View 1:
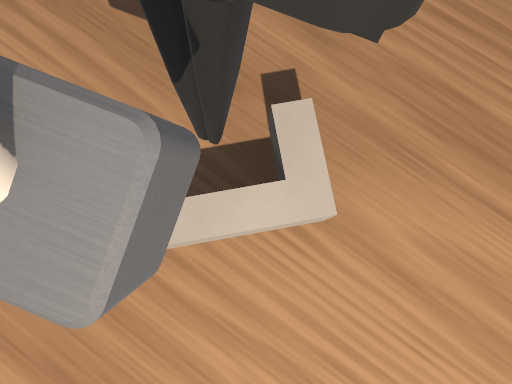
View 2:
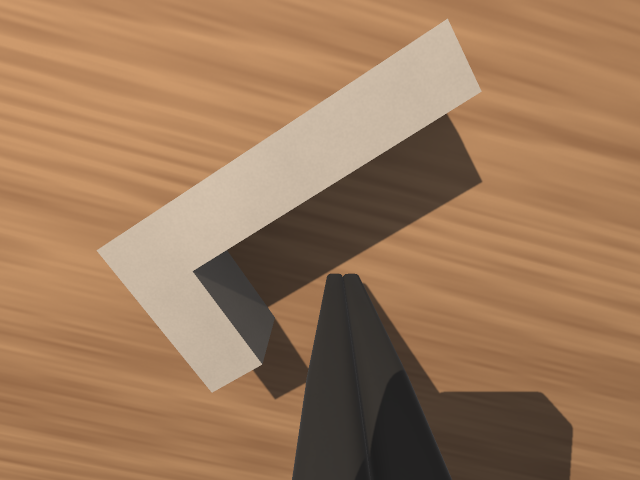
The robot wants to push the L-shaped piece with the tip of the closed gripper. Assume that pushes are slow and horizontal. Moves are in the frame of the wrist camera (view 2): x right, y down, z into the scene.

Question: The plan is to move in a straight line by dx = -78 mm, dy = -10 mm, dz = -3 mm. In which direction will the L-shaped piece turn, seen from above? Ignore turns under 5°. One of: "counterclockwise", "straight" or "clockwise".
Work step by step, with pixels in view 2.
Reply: The push goes from (342, 279) to (135, 252).
In view 2, it goes mostly left.
The center of mass is at (266, 209). Projected to the push's height, it's at (271, 204).
The push's line passes below the center of mass.
Pushing left, below the center of mass, turns it clockwise.
Answer: clockwise
